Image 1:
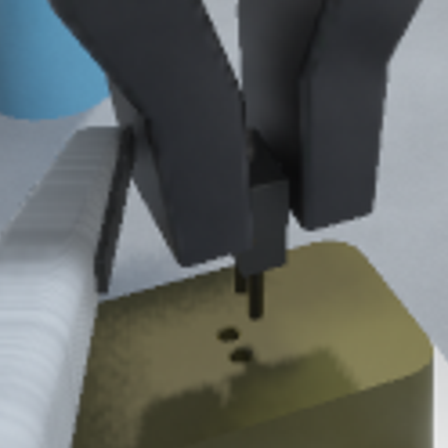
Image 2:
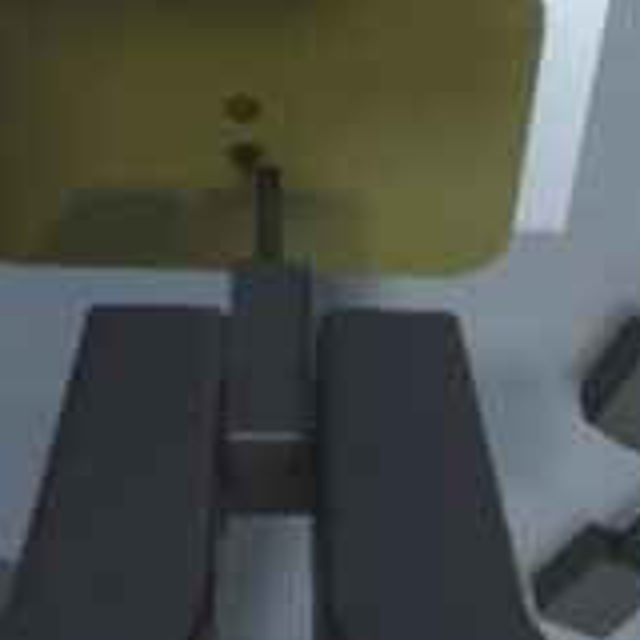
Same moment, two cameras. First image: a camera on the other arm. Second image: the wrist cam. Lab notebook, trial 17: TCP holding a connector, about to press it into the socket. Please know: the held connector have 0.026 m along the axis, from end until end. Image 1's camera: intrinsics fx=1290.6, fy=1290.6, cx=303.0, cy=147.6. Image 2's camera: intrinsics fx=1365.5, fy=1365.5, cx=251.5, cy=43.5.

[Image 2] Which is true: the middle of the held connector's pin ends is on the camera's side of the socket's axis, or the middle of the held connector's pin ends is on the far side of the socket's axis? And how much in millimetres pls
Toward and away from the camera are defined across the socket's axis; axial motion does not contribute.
far side, 0.6 mm

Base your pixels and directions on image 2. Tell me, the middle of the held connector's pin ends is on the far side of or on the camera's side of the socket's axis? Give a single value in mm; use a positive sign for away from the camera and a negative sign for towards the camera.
0.6

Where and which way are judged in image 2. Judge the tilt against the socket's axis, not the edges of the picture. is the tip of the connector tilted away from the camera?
no

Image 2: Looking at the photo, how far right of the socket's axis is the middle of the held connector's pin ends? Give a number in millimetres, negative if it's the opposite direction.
2.5

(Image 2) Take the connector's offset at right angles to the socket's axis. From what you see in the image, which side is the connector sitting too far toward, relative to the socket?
The right
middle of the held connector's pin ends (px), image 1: [248, 302]
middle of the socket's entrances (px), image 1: [234, 344]
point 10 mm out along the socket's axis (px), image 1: [228, 287]
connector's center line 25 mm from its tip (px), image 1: [249, 164]
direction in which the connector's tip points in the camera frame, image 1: [-0.03, 0.76, 0.64]
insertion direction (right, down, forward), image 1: [0.05, 0.86, 0.51]
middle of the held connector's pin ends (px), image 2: [269, 192]
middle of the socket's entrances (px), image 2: [242, 135]
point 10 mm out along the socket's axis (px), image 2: [239, 210]
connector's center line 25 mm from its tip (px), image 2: [270, 466]
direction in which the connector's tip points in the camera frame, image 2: [0.01, -0.69, 0.72]
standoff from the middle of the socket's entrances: 7.0 mm
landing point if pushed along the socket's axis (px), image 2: [270, 141]
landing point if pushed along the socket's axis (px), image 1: [252, 342]

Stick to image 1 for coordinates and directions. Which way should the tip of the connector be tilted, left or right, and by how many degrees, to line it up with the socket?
Right, 3.8 degrees
